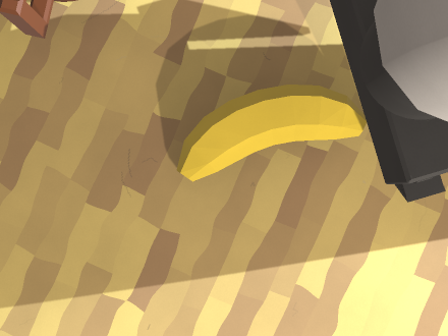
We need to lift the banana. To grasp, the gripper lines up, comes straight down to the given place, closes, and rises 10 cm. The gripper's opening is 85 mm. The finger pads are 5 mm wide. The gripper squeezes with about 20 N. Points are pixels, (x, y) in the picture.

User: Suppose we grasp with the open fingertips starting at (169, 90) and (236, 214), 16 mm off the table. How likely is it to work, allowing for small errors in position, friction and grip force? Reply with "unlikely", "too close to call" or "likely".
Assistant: too close to call
